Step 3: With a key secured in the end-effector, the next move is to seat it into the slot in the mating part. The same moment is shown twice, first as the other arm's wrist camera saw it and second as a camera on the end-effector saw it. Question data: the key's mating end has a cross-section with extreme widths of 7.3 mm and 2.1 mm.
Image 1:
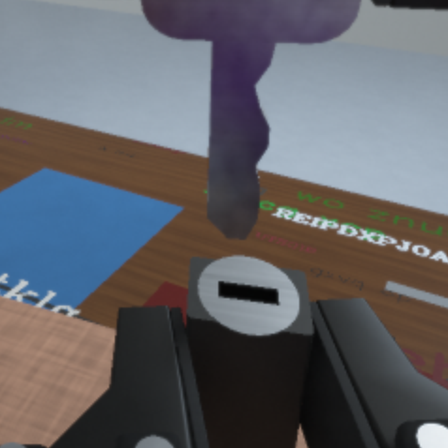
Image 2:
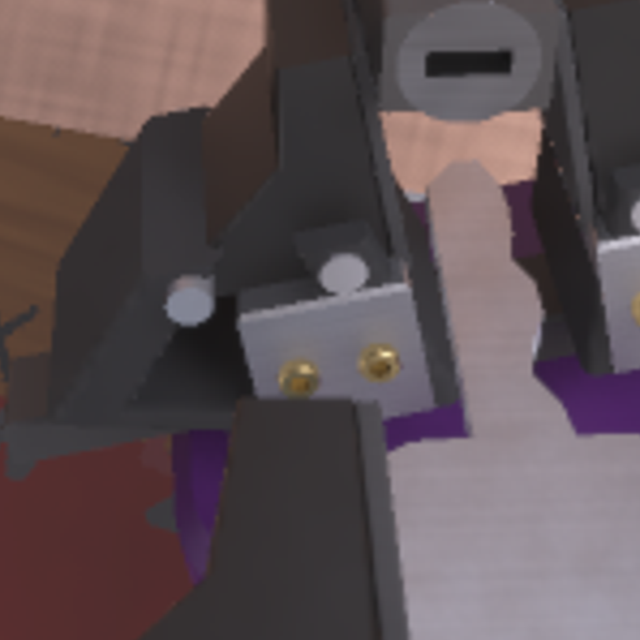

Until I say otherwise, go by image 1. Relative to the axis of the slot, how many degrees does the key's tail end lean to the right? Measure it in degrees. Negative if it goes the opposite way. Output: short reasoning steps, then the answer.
Tip at (235, 233)
30 mm back along its center line: (246, 15)
If it were straight, that would be at (255, 16)
The difference has a component of 9.5 px to the left
At about 9.36 px/mm, that's 9.5 / 9.36 = 1.0 mm
Its tail end leans asin(1.0 / 30) = 2° that way, so its tip points to the right
Answer: -2
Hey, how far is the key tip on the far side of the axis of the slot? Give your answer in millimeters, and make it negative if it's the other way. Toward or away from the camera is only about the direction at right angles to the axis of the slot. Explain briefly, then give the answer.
Image 1: tip at (235, 233), slot at (248, 293)
Image 2: tip at (464, 170), slot at (468, 63)
Let g be the gap along the axis, d the offset away from image 1's camera, and s the offset to the right in image 1
s ≈ -2.3 mm
In image 1 it looks 6.5 mm out along the axis: 0.71 g + 0.71 d + 0.01 s = 6.5
In image 2 it looks 8.1 mm out along the axis: 0.62 g - 0.71 d + 0.32 s = 8.1
Solving: g = 11.5 mm, d = -2.4 mm
Answer: -2.4
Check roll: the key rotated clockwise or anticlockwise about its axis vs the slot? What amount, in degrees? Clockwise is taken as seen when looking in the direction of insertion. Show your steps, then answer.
Across its tip, its midline runs from (226, 232) to (244, 233)
Matched to the slot, that would run from (226, 232) to (244, 234)
So it's rolled about 2° anticlockwise
Answer: 2° anticlockwise
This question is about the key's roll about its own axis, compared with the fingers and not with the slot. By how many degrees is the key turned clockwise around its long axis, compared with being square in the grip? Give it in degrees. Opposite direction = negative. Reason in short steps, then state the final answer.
Across its tip, its midline runs from (226, 232) to (244, 233)
Square in the fingers, that would run from (226, 232) to (244, 234)
So it's rolled about 2° anticlockwise
Answer: -2
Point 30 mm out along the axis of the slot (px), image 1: (268, 99)
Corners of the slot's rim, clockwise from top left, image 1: (218, 281), (277, 289), (279, 305), (217, 297)
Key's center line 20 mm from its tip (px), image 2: (507, 363)
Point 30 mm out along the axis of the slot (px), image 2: (549, 322)
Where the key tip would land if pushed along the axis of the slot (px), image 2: (440, 82)
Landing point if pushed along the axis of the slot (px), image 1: (229, 302)
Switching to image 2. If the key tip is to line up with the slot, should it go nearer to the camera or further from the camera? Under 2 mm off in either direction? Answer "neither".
neither
